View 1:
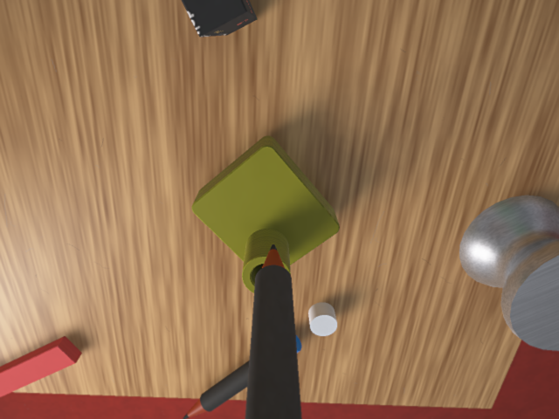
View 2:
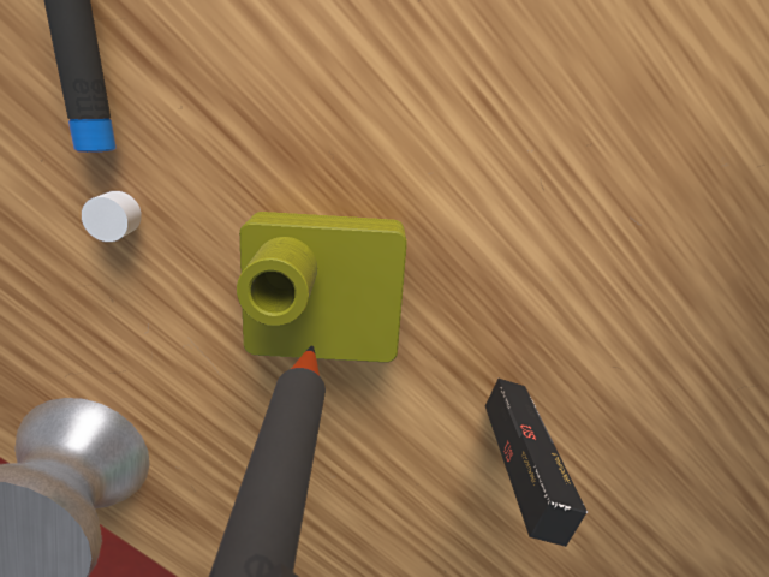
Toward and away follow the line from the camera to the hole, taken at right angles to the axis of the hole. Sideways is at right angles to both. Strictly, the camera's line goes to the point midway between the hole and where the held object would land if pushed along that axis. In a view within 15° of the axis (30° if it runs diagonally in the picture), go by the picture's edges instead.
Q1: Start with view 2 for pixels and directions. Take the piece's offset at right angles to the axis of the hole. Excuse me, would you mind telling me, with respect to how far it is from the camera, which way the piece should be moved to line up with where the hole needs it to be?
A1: Nearer the camera
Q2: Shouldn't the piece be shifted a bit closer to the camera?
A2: Yes
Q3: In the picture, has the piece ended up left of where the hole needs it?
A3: No
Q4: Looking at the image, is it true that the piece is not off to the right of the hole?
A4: No
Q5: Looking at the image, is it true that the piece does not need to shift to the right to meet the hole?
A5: Yes
